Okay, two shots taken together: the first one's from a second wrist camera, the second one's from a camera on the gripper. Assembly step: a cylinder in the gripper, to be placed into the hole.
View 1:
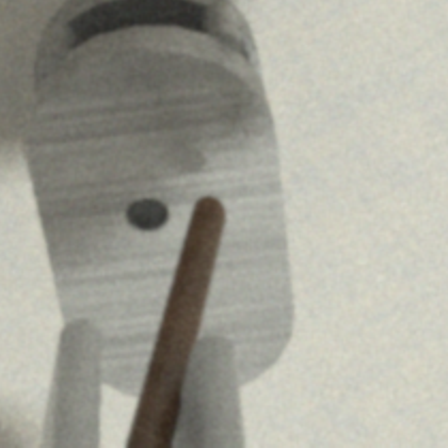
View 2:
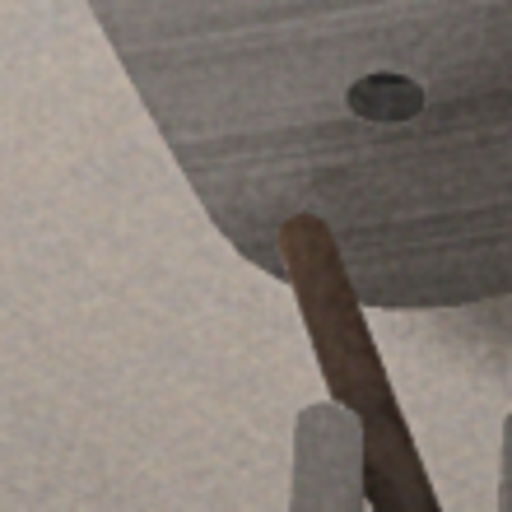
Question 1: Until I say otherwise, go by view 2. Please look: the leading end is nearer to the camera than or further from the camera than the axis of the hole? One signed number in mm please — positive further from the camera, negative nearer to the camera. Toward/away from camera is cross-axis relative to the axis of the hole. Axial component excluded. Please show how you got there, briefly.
View 2: leading end at (297,220), hole at (386,100)
View 1: leading end at (212,201), hole at (147,215)
Let g be the gap along the axis, d the offset away from view 2's camera, and s the offset to the right in view 2
s ≈ -6.4 mm
In view 2 it looks 10.7 mm out along the axis: 0.72 g + 0.69 d + 0.02 s = 10.7
In view 1 it looks -1.2 mm out along the axis: 0.77 g - 0.61 d - 0.17 s = -1.2
Solving: g = 5.2 mm, d = 10.3 mm
Final answer: +10.3
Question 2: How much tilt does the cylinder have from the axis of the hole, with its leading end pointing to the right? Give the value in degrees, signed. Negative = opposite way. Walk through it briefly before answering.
Leading end at (297,220)
20 mm back along its center line: (367,408)
If it were straight, that would be at (277,417)
The difference has a component of 89.0 px to the right
At about 13.68 px/mm, that's 89.0 / 13.68 = 6.5 mm
Its rear end leans asin(6.5 / 20) = 19° that way, so its leading end points to the left
Final answer: -19
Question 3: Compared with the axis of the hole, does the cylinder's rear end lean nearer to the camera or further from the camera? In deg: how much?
Nearer, 2°
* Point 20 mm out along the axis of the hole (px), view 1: (154,363)
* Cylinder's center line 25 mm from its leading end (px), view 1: (164,387)
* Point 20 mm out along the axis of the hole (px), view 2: (376,294)
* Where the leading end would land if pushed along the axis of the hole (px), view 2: (302,175)
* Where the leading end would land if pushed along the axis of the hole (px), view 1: (208,169)
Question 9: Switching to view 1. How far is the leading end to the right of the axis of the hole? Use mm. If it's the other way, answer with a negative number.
+9.3
